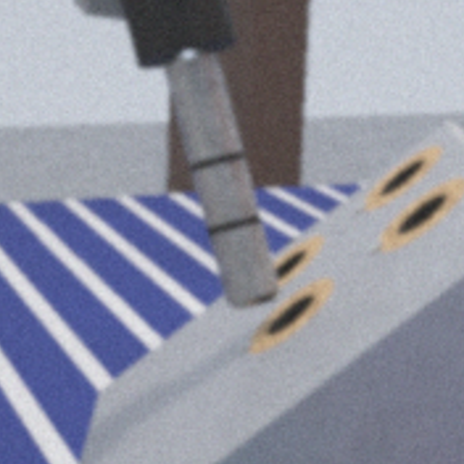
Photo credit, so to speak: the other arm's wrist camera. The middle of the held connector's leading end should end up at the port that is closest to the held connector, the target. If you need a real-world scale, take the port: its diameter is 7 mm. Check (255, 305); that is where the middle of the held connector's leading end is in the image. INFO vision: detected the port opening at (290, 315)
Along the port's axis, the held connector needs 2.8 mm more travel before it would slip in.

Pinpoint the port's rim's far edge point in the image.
(285, 309)
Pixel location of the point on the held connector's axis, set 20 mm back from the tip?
(210, 137)
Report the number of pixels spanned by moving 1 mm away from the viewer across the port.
2.4
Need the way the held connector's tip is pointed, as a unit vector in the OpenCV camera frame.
[0.26, 0.97, 0.00]
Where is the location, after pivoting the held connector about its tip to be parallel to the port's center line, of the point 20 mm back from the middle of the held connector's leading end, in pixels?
(143, 173)
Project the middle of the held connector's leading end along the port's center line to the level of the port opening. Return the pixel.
(270, 323)
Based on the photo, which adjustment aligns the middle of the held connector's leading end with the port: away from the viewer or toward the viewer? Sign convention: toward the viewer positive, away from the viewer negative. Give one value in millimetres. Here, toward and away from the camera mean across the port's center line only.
3
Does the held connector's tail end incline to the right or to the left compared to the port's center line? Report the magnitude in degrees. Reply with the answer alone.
25 degrees right
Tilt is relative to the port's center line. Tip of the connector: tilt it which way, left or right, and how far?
25° to the right
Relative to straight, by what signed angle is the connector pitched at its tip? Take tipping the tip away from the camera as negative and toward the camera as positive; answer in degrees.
+12°
